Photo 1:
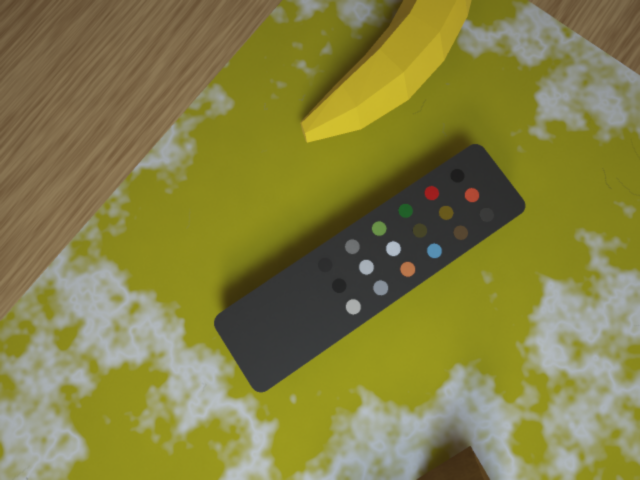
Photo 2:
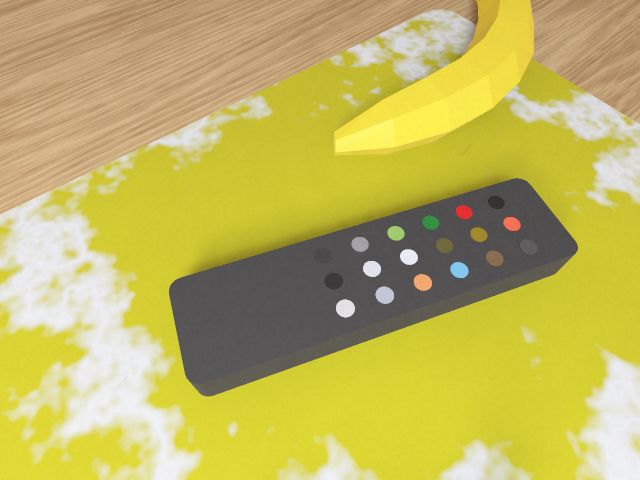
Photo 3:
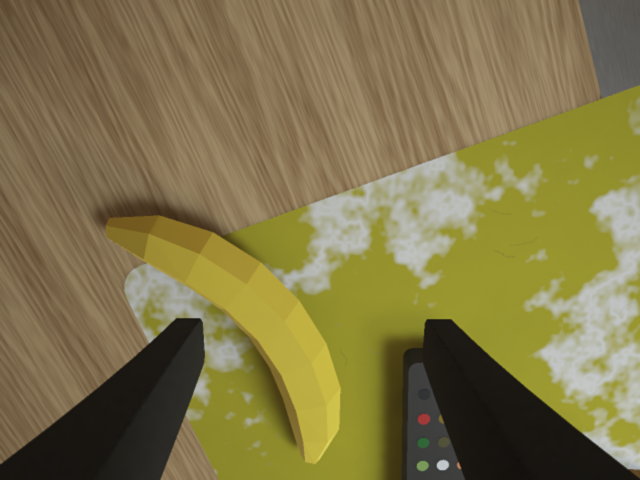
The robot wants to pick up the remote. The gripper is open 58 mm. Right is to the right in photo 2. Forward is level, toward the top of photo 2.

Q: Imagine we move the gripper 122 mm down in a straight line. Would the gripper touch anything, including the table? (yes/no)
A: no
